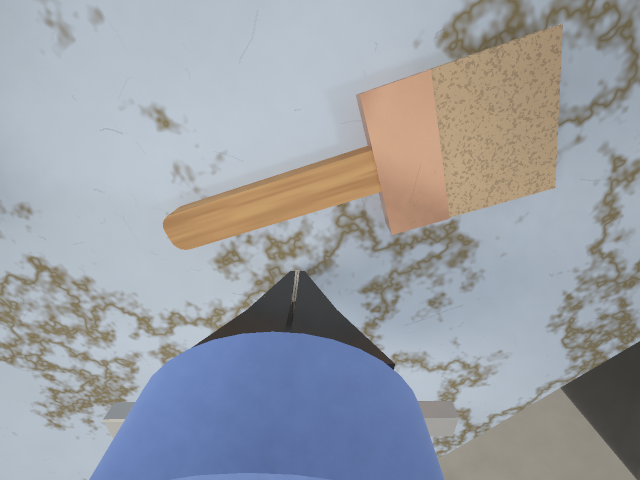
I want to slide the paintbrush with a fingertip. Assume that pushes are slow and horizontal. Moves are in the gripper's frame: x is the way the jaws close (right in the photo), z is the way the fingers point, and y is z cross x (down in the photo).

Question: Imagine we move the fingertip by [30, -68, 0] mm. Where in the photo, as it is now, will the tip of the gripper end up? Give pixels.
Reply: [364, 148]

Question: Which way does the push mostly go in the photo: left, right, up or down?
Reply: up

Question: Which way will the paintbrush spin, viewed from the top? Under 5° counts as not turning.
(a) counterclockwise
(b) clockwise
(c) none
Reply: b
